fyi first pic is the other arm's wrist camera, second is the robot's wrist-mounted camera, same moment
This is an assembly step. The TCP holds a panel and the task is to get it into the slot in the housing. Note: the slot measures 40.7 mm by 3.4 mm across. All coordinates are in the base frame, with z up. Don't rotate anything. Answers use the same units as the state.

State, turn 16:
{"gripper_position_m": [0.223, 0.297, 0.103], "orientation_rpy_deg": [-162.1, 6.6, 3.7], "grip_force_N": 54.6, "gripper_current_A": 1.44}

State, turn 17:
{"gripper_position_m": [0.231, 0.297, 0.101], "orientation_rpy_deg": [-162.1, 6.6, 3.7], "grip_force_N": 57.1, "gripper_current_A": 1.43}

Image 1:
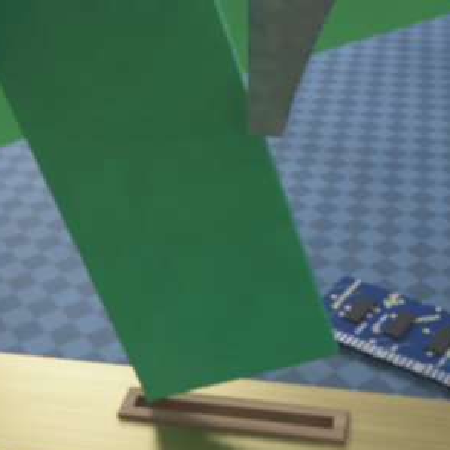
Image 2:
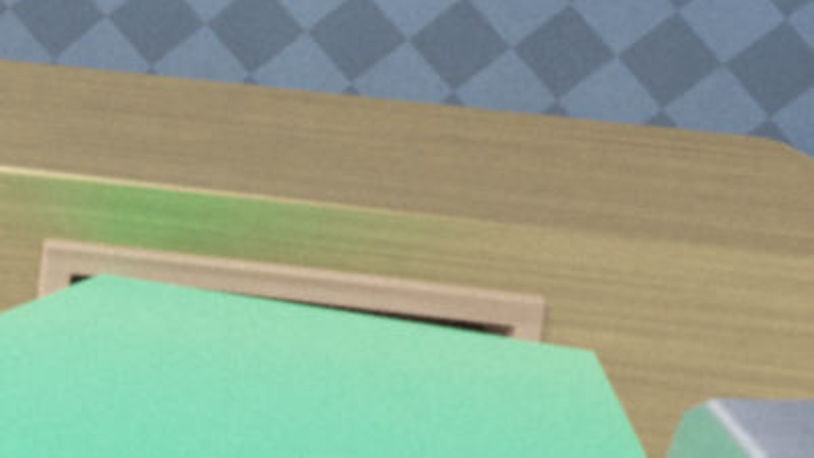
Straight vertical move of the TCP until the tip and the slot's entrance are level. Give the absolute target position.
[0.231, 0.297, 0.094]
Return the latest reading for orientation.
[-162.1, 6.6, 3.7]
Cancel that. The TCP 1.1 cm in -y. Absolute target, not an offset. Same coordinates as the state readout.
[0.231, 0.286, 0.101]
